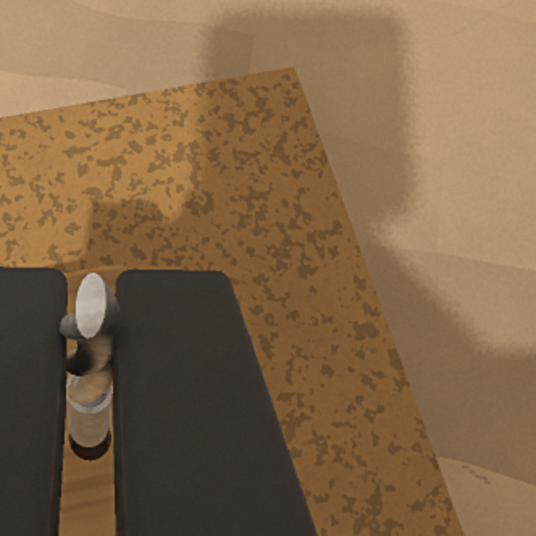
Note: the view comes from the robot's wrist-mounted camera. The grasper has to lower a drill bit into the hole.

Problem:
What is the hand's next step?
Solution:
It's lined up and straight, so slide it straight in.
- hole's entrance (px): (90,437)
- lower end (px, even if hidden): (88,427)
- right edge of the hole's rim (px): (111,437)
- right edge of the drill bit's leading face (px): (104,427)
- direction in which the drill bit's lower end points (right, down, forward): [0.00, 0.47, 0.88]
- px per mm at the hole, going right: 5.7
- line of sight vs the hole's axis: 8 deg
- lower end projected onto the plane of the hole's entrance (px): (88,435)
